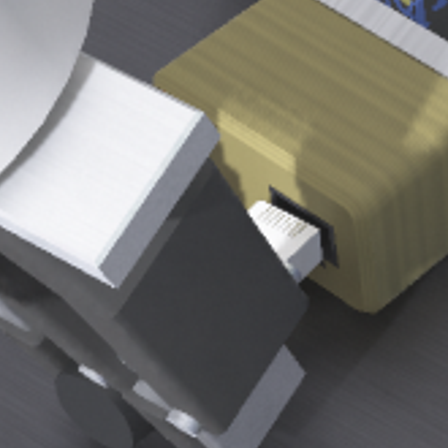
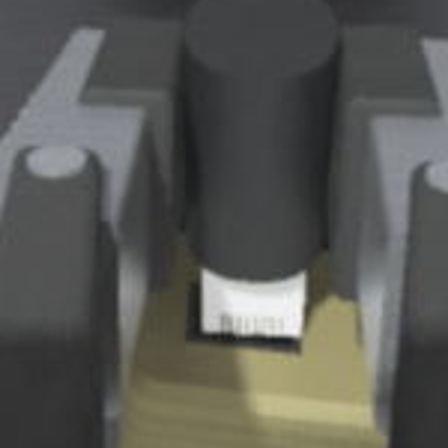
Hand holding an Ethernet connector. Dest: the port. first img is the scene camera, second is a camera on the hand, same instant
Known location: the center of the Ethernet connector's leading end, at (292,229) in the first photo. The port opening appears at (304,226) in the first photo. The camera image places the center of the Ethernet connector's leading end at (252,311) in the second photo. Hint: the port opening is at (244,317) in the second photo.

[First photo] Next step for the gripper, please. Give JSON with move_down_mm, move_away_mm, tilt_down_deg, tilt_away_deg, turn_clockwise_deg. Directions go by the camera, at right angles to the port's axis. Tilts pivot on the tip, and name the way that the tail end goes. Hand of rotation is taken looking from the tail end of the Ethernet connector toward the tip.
{"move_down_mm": 0.8, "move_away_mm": -0.1, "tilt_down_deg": -4, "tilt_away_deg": 6, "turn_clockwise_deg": 0}
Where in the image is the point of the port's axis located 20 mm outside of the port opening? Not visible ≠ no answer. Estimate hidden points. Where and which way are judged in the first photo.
(211,298)
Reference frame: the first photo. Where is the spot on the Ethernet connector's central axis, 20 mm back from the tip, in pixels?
(210,305)
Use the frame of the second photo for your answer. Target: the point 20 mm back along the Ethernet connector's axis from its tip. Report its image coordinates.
(255,206)
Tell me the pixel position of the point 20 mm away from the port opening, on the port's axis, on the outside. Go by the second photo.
(269,210)
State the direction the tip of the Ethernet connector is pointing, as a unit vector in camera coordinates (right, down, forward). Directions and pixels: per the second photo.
[0.03, 0.69, 0.72]
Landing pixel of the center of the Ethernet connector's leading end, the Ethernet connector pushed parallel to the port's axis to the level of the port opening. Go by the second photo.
(250,320)
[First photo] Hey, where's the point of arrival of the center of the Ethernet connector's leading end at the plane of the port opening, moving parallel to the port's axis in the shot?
(300,222)
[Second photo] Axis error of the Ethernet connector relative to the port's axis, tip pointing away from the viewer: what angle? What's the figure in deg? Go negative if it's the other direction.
3
